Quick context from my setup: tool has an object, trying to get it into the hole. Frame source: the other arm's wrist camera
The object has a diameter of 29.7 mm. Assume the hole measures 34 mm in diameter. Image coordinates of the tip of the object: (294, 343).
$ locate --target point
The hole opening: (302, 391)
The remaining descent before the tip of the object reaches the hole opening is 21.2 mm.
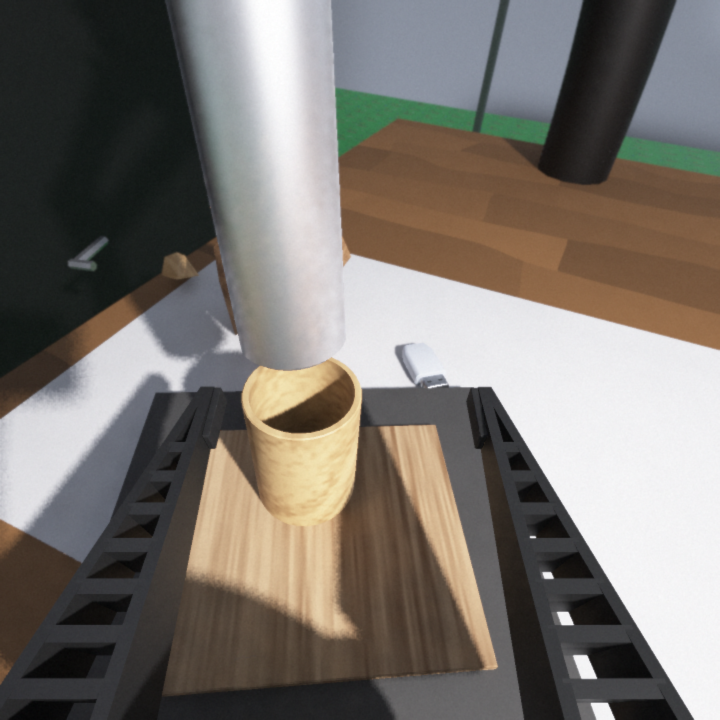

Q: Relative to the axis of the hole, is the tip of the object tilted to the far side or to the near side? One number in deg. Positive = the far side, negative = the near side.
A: -8
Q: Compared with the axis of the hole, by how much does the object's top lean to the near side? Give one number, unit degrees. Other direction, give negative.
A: -8
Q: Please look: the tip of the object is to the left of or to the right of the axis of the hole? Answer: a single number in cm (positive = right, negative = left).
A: -0.16
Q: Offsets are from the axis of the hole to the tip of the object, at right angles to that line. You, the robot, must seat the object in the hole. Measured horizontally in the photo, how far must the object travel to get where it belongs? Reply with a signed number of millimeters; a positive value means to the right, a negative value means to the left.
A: +1.6 mm
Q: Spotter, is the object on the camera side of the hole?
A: Yes
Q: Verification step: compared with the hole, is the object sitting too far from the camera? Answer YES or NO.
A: NO
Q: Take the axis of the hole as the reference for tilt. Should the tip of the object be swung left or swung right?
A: It should be swung left.
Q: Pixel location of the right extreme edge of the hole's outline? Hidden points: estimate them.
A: (354, 387)
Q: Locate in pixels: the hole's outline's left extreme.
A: (248, 394)
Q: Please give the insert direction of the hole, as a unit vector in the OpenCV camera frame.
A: [-0.06, 0.73, 0.68]
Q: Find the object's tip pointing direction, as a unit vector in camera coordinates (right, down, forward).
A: [0.02, 0.81, 0.58]
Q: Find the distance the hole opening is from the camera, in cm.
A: 14.2 cm
